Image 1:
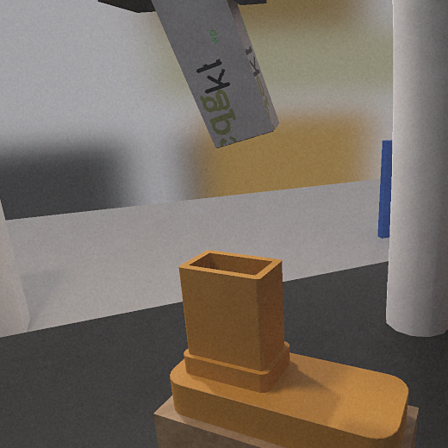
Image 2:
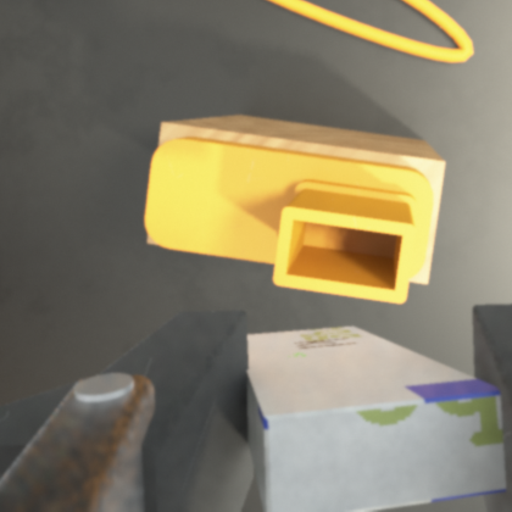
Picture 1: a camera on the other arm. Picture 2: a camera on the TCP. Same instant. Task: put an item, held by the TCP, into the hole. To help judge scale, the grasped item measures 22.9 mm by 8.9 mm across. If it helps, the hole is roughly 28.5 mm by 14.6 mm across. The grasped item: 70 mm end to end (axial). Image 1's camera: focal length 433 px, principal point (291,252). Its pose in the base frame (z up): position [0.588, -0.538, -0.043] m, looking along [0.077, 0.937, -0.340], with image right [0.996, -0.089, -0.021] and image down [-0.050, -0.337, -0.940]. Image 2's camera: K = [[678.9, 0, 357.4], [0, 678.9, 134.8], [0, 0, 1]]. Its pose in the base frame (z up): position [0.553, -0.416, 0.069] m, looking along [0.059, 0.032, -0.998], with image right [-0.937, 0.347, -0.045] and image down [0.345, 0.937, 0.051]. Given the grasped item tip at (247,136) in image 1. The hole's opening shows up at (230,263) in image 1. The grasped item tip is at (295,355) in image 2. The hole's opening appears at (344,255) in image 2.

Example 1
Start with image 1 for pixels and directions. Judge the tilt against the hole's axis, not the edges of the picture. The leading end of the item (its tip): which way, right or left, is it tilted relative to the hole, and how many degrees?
Right, 19°
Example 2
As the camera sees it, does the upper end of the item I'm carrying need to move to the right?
Yes
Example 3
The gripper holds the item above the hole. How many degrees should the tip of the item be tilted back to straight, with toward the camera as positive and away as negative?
+7°
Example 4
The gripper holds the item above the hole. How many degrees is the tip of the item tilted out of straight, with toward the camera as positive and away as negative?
-7°
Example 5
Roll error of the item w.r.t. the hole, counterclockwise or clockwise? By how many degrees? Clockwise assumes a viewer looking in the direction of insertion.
10 degrees counterclockwise
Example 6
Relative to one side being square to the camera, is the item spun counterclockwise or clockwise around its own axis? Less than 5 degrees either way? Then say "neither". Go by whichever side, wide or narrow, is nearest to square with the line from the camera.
Clockwise
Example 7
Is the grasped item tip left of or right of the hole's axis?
Right
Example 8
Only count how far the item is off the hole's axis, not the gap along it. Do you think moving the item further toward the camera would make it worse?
No
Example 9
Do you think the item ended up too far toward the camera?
No
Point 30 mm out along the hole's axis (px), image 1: (225,185)
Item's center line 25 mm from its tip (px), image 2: (315,376)
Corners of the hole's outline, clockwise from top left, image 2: (293,219), (403,235), (395,290), (285,274)
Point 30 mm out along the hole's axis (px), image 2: (335,287)
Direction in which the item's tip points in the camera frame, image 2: [-0.21, 0.18, 0.96]
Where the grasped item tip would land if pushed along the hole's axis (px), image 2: (319,288)
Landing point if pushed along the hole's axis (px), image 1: (254,256)
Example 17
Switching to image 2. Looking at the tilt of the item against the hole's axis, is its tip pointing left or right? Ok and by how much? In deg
10 degrees left
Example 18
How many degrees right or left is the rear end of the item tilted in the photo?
10° right.
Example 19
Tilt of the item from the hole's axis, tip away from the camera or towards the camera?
Away
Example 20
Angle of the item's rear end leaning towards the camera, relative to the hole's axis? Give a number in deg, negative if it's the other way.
18
